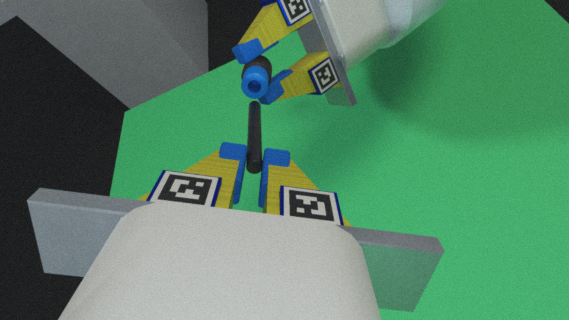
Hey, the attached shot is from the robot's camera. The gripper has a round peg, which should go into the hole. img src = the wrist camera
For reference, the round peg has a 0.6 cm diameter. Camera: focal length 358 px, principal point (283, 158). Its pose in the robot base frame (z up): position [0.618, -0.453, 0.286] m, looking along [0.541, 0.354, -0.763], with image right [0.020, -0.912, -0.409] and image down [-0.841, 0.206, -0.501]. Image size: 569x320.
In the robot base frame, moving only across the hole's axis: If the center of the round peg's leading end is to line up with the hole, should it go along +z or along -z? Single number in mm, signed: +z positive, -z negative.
6
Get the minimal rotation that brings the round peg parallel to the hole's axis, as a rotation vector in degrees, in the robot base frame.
[-2, 2, -3]
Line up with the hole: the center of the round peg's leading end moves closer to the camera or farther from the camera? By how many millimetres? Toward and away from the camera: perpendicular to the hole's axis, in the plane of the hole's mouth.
closer, 7 mm
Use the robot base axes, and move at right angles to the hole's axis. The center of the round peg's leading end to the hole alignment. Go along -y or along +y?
-y
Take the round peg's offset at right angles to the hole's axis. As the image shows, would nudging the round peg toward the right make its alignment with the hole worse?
Yes
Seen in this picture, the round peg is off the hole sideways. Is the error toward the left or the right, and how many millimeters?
Toward the right, 2 mm
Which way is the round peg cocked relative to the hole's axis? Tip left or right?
left
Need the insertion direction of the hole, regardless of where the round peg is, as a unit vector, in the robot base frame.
[0.88, 0.21, -0.42]
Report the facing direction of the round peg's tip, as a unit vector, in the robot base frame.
[0.89, 0.26, -0.38]
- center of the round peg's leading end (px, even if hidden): (254, 105)
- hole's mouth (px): (254, 86)
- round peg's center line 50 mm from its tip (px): (254, 154)
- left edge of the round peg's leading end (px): (249, 104)
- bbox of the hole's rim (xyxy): [247, 80, 260, 92]
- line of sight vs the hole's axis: 18.6 degrees
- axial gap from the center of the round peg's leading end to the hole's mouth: 8 mm
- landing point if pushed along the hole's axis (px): (255, 100)
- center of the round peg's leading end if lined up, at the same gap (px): (253, 91)
